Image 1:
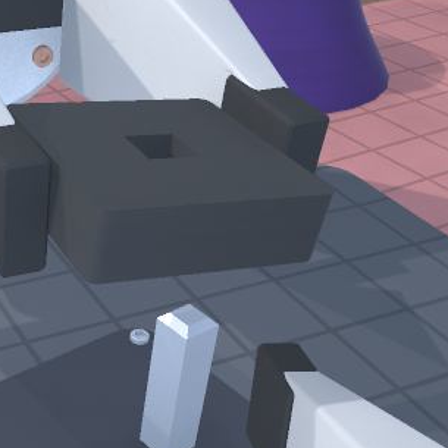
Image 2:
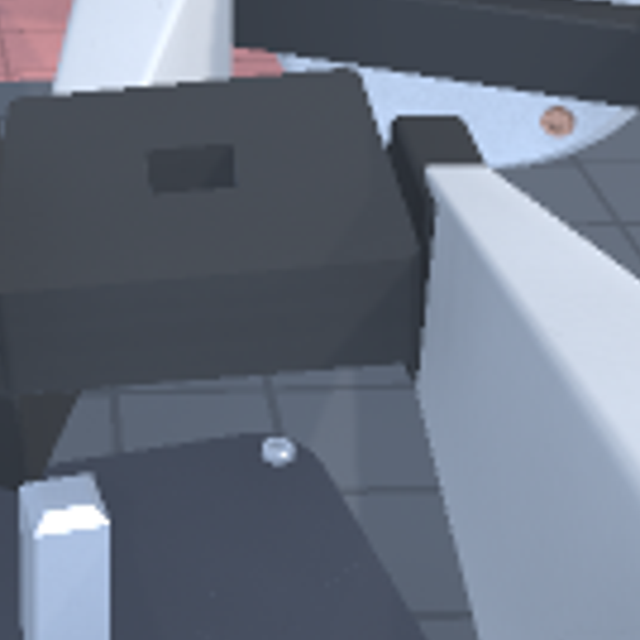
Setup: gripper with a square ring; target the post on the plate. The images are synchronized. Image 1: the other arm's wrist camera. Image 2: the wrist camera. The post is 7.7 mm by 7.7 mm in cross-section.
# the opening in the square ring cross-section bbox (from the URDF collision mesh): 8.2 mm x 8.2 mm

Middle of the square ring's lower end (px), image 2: (199, 266)
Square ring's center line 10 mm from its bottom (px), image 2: (191, 174)
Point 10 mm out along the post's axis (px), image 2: (63, 412)
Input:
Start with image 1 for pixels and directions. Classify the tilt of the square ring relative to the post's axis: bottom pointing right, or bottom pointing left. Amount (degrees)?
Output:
Left, 5 degrees
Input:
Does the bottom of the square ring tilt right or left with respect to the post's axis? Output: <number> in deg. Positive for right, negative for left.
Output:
-5
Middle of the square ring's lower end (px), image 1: (146, 213)
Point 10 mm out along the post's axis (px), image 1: (197, 267)
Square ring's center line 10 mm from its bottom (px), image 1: (160, 150)
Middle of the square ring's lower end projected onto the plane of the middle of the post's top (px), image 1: (131, 341)
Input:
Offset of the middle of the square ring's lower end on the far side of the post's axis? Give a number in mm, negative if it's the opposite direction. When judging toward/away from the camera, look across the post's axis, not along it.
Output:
-10
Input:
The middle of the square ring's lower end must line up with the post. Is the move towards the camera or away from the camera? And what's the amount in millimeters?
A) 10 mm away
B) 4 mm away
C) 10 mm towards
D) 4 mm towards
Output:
A
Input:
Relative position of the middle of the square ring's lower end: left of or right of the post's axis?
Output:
Left
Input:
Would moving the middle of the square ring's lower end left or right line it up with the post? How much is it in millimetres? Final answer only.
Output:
Right, 9 mm
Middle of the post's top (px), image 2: (63, 493)
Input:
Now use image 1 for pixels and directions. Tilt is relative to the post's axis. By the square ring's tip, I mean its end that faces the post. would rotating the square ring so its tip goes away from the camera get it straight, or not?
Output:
yes
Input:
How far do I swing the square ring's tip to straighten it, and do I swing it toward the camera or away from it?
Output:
4°, away from the camera
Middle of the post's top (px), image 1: (189, 314)
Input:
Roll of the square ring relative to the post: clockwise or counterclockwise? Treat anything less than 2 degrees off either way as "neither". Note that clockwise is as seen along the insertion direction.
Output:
Clockwise
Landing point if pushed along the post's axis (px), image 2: (190, 471)
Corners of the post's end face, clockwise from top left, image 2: (35, 481), (81, 474), (92, 505), (45, 512)
